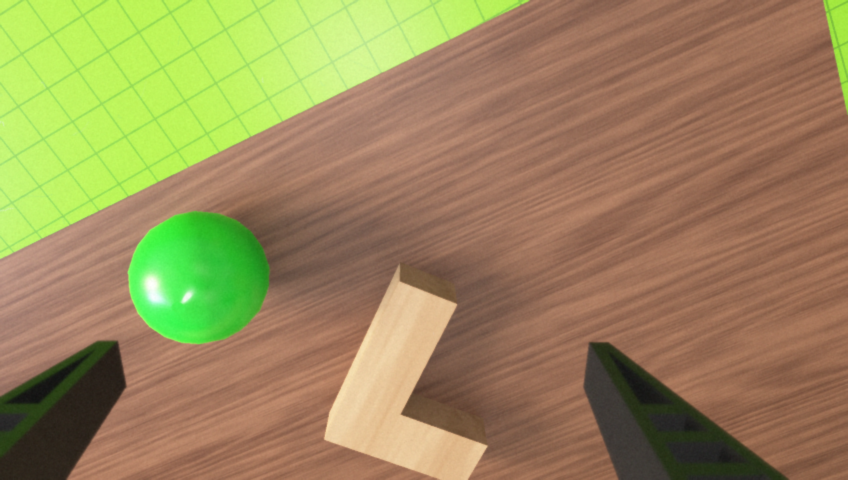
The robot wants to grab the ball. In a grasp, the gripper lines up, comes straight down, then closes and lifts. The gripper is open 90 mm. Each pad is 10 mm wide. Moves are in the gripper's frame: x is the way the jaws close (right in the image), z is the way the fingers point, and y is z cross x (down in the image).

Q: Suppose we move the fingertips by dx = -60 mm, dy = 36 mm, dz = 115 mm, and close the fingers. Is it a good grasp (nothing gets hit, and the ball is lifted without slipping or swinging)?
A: Yes.

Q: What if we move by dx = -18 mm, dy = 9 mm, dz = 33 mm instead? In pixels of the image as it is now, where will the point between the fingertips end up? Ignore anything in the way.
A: (296, 320)

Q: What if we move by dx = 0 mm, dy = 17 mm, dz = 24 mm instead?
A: (366, 369)

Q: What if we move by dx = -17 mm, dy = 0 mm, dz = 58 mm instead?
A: (312, 250)

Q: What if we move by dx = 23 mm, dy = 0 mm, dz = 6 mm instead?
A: (473, 348)

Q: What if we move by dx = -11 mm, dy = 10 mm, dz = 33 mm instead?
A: (324, 324)

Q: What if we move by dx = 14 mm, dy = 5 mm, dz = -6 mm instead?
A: (426, 404)

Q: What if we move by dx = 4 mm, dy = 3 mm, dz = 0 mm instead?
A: (374, 378)
